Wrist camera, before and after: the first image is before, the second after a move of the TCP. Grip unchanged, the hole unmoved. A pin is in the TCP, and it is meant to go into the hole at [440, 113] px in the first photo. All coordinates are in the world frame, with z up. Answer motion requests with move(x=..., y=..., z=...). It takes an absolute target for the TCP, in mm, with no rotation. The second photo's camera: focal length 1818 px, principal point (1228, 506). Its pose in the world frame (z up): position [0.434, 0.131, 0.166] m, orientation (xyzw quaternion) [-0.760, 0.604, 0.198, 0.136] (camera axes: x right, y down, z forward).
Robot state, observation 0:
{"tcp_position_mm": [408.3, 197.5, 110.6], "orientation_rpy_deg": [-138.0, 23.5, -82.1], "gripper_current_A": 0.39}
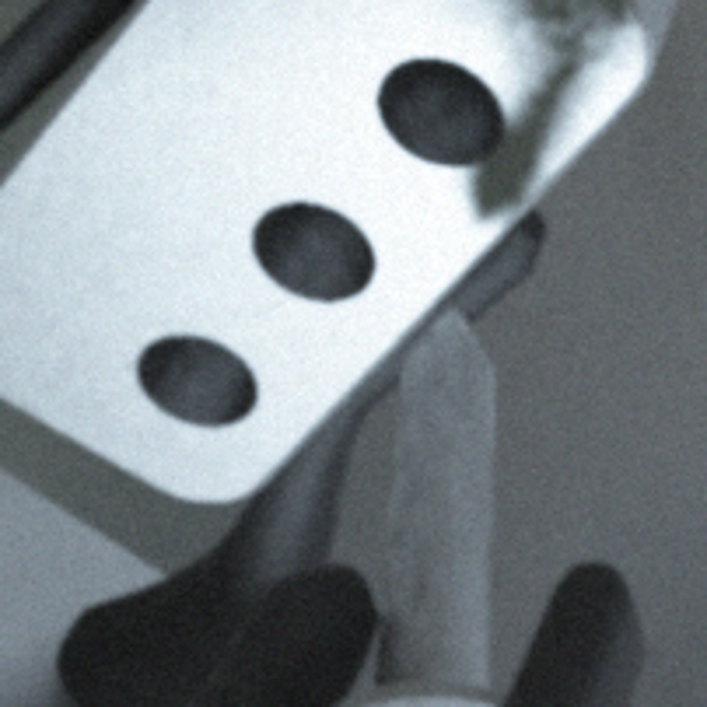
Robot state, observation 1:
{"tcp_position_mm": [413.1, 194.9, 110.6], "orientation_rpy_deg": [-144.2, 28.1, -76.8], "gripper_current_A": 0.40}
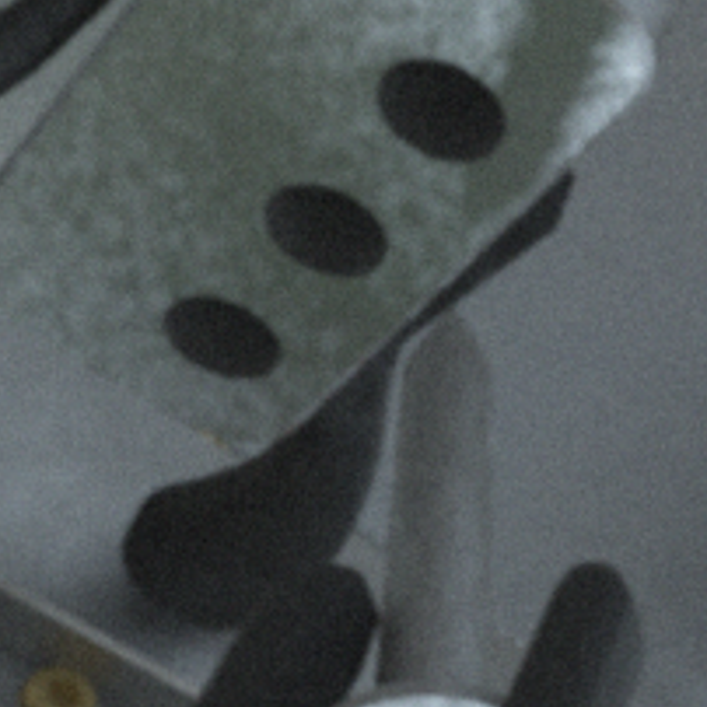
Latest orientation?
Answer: [-144.2, 28.1, -76.8]
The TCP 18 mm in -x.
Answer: move(x=395.1, y=194.9, z=110.6)
